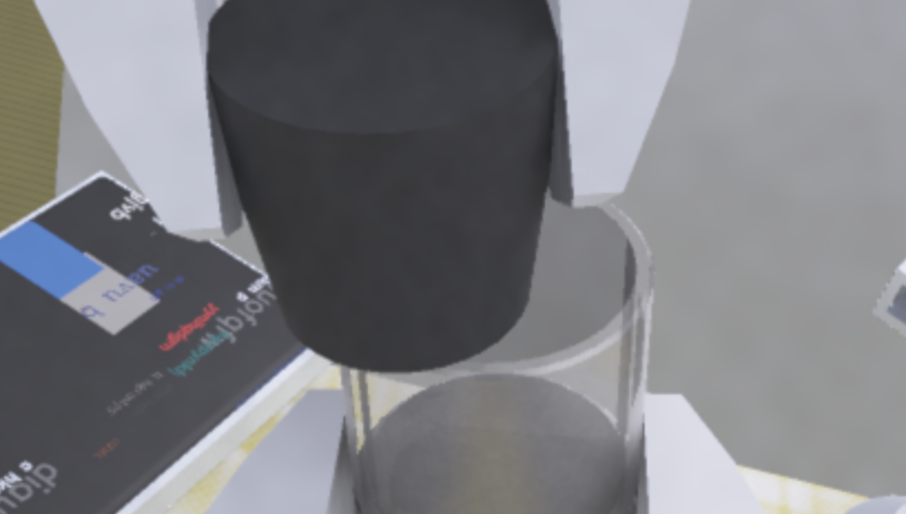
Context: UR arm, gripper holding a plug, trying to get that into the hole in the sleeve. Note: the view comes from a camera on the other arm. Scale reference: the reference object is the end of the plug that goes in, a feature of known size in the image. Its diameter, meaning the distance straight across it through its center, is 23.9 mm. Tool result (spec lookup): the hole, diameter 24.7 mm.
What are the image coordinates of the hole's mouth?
[493, 263]
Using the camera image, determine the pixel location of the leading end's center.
[405, 286]
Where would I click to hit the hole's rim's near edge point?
[500, 362]
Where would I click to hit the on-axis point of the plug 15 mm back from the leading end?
[392, 135]
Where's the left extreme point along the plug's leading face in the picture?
[279, 293]
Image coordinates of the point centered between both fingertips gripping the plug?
[400, 217]
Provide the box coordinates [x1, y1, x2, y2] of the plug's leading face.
[279, 210, 529, 372]
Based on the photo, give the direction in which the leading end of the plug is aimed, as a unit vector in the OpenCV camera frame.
[-0.01, 0.75, 0.66]
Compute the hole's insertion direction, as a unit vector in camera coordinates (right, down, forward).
[-0.03, 0.75, 0.66]
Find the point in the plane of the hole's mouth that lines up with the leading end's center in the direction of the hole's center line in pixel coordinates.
[407, 304]
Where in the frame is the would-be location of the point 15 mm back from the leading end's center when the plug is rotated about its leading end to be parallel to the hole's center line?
[395, 135]
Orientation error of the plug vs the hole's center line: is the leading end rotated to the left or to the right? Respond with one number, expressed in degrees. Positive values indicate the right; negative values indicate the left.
+1
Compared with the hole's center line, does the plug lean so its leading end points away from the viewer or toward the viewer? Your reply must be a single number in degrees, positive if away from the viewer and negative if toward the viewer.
0
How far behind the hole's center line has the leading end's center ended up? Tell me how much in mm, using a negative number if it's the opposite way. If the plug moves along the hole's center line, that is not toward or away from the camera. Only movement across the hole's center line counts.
-5
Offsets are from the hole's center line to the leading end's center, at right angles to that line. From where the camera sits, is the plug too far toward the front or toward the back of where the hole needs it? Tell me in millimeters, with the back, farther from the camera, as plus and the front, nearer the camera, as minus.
-5 mm
